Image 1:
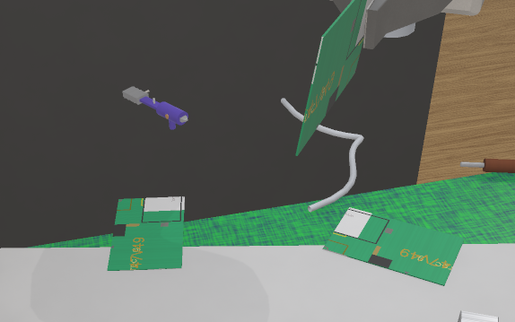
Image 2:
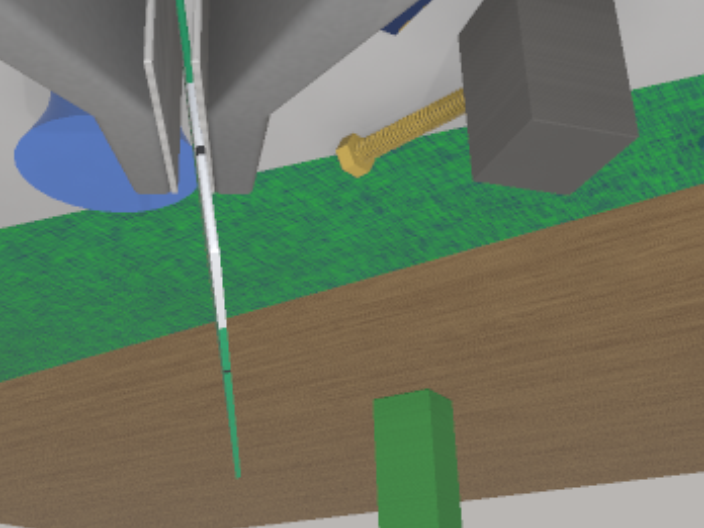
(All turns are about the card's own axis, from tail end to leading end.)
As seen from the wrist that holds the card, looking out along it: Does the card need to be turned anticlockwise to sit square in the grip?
no
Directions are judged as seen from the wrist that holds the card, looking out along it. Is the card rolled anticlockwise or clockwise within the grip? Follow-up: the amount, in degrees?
8° anticlockwise
